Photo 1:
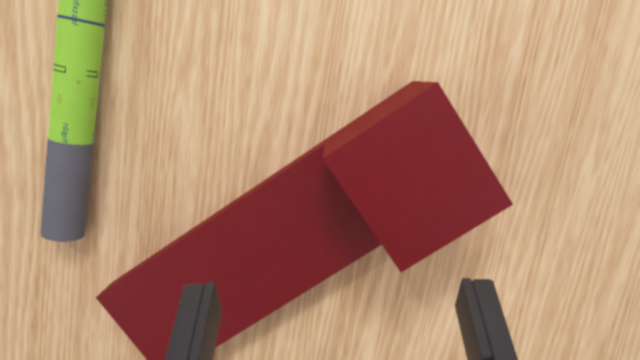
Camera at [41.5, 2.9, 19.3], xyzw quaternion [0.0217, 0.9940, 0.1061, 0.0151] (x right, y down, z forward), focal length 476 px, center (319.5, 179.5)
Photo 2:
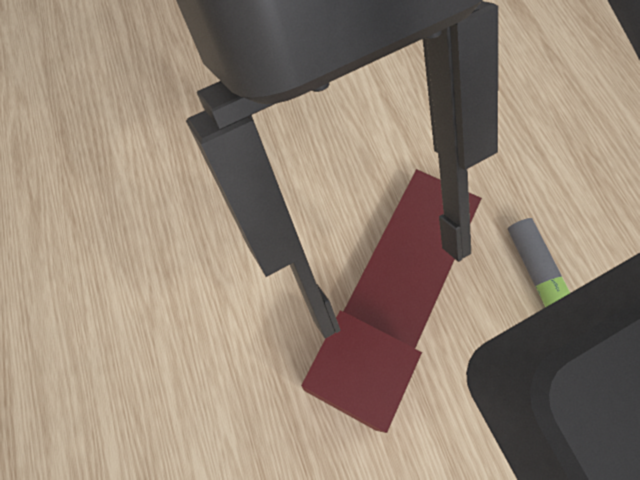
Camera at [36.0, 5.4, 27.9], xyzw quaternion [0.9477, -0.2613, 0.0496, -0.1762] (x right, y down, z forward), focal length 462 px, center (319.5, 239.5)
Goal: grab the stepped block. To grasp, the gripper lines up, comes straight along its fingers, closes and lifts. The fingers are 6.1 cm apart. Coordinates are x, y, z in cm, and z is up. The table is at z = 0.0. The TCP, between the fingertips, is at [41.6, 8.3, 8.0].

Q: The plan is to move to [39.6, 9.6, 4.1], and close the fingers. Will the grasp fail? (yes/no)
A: yes

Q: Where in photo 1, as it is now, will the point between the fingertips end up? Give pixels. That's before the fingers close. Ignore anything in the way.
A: [397, 273]

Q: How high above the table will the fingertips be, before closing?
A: 4.1 cm
